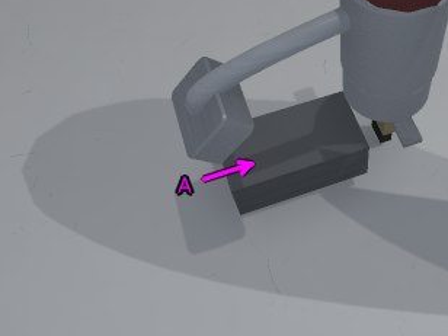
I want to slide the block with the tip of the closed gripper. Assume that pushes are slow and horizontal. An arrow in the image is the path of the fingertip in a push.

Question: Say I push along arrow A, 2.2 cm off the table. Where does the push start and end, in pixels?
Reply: From (204, 179) to (251, 164)

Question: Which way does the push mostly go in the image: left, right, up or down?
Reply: right

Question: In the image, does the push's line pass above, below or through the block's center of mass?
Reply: Through it

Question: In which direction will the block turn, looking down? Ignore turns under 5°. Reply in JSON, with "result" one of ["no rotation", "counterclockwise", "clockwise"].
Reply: {"result": "no rotation"}
